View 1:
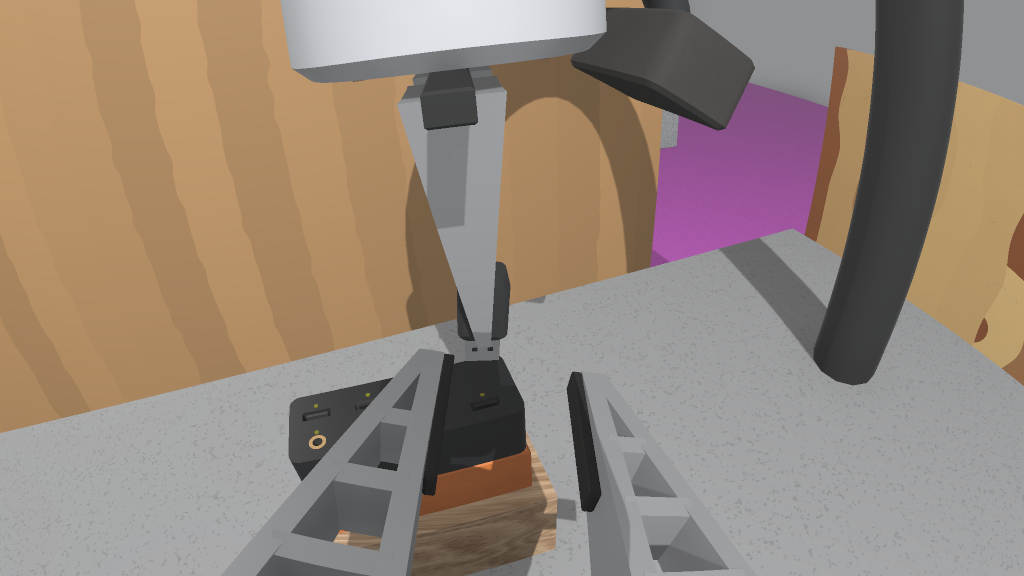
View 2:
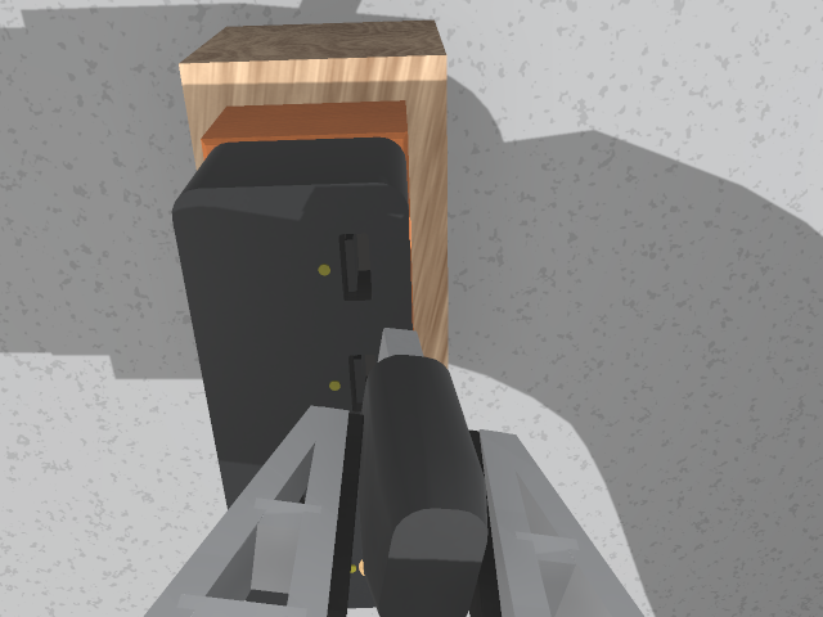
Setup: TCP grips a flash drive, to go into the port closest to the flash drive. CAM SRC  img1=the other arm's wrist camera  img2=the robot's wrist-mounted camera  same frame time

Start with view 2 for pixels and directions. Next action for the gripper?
Swing the flash drive's tail end 5 degrees left and 5 degrees away from the camera, pivoting on its tip. Roll it 12 degrees counterclockwise, as seen from its tail end. Move the flash drive 6 mm left. Then slide it straight in.

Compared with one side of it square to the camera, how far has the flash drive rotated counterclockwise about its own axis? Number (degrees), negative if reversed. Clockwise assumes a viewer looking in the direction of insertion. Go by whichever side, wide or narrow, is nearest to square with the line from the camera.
-19
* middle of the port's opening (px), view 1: [485, 403]
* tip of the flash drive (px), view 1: [481, 356]
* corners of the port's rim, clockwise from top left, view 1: [469, 403], [498, 395], [502, 403], [472, 411]
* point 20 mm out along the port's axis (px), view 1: [481, 366]
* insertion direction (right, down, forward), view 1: [0.05, 0.84, 0.54]
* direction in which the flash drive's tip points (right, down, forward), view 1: [-0.05, 0.81, 0.59]
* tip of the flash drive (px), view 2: [393, 368]
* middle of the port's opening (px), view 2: [355, 268]
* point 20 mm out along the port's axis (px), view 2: [350, 327]
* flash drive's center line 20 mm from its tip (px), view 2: [409, 455]
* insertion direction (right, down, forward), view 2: [-0.02, -0.48, 0.88]
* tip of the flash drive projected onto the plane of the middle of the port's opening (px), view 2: [392, 270]
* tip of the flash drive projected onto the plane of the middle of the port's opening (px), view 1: [488, 414]

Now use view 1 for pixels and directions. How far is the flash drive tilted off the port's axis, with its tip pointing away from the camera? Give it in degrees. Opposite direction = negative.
4
